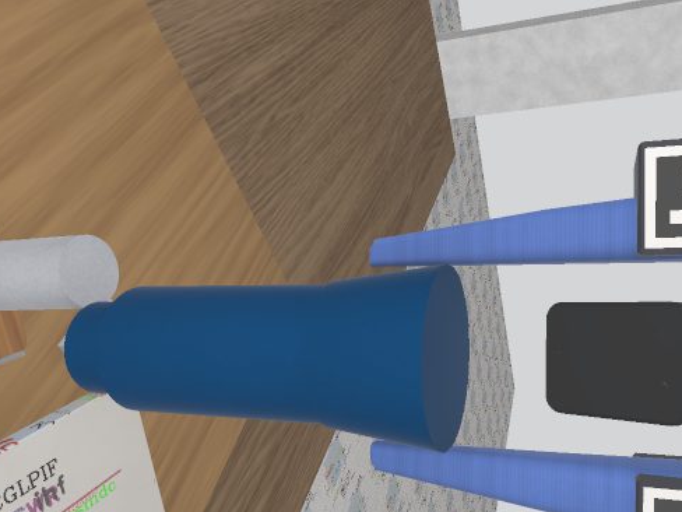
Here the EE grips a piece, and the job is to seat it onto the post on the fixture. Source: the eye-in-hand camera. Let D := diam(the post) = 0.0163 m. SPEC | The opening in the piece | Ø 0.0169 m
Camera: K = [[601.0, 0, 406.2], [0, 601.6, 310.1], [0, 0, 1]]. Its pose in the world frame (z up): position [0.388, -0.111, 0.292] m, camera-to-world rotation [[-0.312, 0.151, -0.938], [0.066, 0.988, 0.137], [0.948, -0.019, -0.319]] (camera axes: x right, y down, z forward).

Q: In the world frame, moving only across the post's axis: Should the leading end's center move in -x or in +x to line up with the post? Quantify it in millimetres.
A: -x, 1.4 mm

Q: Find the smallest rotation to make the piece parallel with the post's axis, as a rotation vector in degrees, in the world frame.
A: [1, 0, 0]

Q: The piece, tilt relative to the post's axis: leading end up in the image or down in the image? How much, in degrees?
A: up, 1°

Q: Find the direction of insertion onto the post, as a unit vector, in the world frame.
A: [0.00, 0.00, -1.00]

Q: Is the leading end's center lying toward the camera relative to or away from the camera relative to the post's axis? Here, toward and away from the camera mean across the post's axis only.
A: away

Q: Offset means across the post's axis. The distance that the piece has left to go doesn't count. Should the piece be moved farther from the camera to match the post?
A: No

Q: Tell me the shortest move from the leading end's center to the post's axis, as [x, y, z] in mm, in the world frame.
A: [-1.4, -16.7, 0.0]

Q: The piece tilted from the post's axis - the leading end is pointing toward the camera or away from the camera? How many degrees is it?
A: 0°

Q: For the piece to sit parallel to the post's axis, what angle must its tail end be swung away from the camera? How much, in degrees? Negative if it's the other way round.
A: 0
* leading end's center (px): [102, 346]
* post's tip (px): [90, 271]
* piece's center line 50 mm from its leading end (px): [303, 352]
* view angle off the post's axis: 44°
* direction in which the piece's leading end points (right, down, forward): [-0.95, 0.00, 0.32]
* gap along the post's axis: 1.8 mm
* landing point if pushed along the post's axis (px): [95, 346]
